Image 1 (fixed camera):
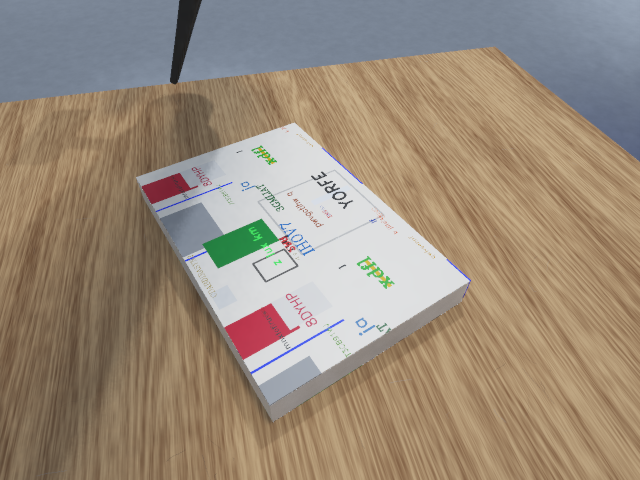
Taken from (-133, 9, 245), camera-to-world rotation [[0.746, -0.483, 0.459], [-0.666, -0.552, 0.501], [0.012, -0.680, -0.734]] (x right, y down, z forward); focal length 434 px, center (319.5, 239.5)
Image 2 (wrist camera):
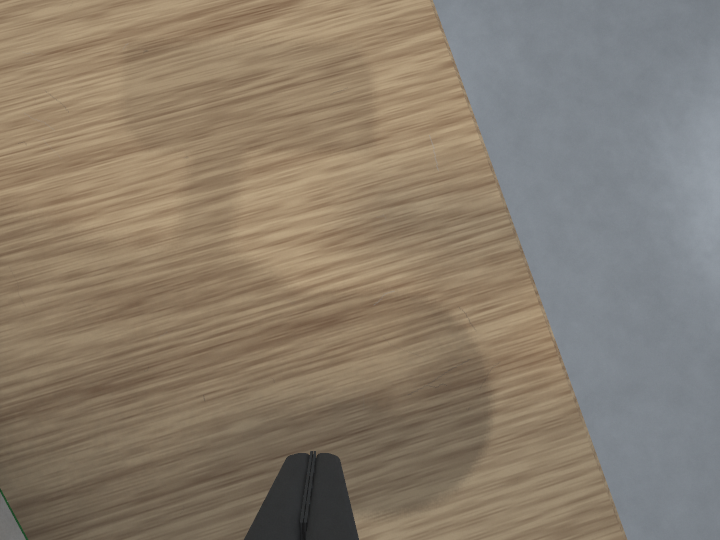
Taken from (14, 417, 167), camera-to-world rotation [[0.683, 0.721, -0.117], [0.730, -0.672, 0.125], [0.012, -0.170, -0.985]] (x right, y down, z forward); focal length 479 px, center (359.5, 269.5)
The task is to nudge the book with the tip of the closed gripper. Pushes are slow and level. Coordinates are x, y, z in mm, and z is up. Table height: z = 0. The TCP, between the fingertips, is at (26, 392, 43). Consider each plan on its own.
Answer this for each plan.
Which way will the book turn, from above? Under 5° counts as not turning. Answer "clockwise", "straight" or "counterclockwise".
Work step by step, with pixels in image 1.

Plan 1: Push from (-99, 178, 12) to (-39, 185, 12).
Center of mass: (286, 234)
Path: (175, 318) to (247, 263)
Looking along the push, its line passes 1 mm left of the center of mass.
That leaves almost no lever to turn it.
Answer: straight

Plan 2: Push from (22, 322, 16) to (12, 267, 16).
Center of mass: (286, 234)
Path: (214, 139) to (240, 173)
The line of the push goes through the center of mass.
That leaves almost no lever to turn it.
Answer: straight

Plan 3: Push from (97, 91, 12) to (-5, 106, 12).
Center of mass: (286, 234)
Path: (475, 243) to (363, 307)
Looking along the push, its line passes 82 mm left of the center of mass.
Pushing on the left turns it clockwise.
Answer: clockwise

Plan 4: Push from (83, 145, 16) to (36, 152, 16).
Center of mass: (286, 234)
Path: (407, 210) to (358, 234)
Looking along the push, its line passes 31 mm left of the center of mass.
Pushing on the left turns it clockwise.
Answer: clockwise

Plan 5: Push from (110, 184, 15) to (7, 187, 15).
Center of mass: (286, 234)
Path: (393, 172) to (297, 227)
Looking along the push, its line passes 1 mm left of the center of mass.
That leaves almost no lever to turn it.
Answer: straight

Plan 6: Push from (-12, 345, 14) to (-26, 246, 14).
Center of mass: (286, 234)
Path: (169, 145) to (215, 208)
Looking along the push, its line passes 32 mm right of the center of mass.
Pushing on the right turns it counterclockwise.
Answer: counterclockwise
